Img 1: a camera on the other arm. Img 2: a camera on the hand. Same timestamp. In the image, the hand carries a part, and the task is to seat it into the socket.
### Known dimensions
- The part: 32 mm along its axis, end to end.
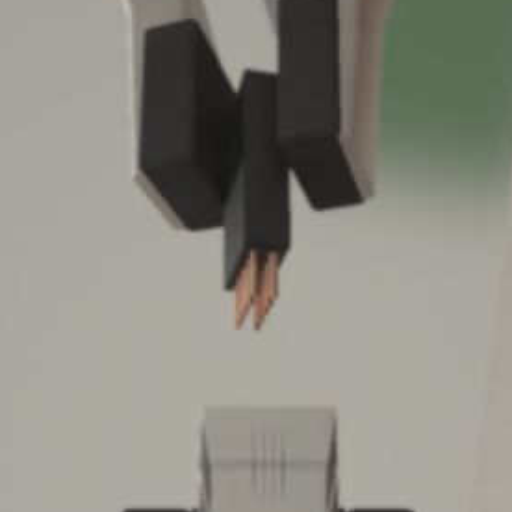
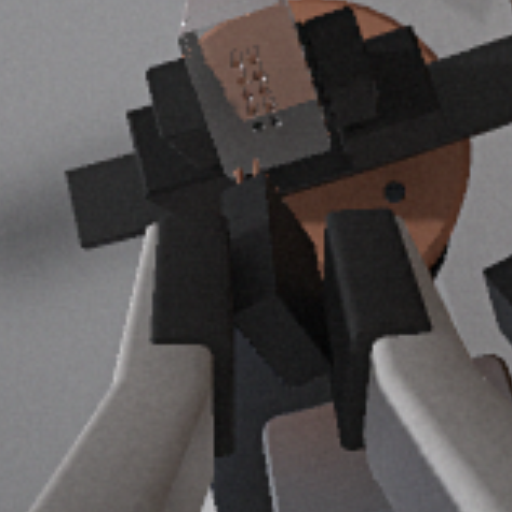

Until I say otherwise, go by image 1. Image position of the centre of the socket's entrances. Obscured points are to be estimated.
[268, 444]
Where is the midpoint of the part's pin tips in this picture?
[255, 313]
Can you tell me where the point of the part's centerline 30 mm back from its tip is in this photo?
[255, 113]
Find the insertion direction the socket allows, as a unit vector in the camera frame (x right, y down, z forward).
[-0.01, 0.93, -0.36]
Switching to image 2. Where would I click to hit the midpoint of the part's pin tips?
[266, 193]
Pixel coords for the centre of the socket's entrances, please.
[255, 94]
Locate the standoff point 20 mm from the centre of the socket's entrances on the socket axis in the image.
[259, 147]
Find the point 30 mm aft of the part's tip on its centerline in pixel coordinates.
[282, 334]
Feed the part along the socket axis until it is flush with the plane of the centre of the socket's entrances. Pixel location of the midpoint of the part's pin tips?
[263, 152]
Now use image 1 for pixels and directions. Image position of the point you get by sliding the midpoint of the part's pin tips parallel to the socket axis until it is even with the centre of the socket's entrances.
[254, 415]
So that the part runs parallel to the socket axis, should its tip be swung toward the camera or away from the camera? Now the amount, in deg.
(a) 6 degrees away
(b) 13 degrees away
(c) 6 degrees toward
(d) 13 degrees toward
c
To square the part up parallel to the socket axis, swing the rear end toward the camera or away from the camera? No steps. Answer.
away
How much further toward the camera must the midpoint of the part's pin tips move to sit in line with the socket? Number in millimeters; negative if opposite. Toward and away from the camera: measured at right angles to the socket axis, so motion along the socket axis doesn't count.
-9.3
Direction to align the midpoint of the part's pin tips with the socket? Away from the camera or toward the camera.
away
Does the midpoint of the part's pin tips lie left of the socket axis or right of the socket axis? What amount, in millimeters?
left, 1.8 mm
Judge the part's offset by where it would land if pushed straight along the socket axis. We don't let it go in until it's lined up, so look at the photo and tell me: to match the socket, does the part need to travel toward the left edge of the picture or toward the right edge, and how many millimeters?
Toward the right edge, 1.8 mm
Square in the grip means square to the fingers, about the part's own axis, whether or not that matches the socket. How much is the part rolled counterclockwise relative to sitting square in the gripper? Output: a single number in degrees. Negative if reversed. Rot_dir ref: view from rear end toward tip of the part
31
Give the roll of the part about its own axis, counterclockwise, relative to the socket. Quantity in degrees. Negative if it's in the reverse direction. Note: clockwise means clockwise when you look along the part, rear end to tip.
13
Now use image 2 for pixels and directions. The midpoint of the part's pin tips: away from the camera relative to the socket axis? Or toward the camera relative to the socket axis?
away
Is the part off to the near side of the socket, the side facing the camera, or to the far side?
far
